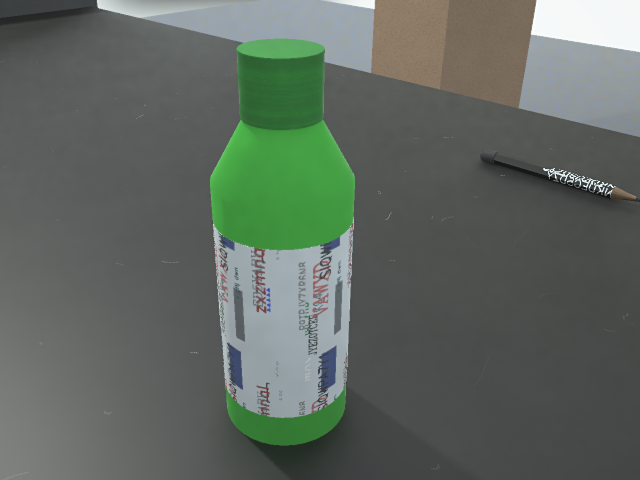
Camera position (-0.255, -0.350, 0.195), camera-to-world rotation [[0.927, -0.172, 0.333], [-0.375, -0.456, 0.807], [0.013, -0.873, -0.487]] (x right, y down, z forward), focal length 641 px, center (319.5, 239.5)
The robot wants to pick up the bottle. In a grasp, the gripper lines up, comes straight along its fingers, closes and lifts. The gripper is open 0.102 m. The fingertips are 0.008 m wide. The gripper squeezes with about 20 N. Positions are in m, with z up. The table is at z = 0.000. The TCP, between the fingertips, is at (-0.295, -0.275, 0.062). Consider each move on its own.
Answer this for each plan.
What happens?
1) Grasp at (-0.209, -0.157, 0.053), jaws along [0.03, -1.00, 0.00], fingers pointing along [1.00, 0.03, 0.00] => It slips out as the fingers close.
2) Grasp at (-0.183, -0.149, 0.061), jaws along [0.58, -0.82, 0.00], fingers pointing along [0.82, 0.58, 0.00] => It's held firmly, and lifts cleanly.
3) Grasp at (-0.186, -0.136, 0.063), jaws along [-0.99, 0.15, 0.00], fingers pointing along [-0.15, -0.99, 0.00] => It slips out as the fingers close.
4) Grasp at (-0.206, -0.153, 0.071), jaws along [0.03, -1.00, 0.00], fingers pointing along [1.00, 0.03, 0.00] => It slips out as the fingers close.
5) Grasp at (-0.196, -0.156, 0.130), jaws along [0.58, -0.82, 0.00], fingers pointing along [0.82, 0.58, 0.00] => It slips out as the fingers close.
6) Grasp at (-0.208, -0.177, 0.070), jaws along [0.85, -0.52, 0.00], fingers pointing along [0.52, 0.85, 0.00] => The fingers miss it, and close on air.
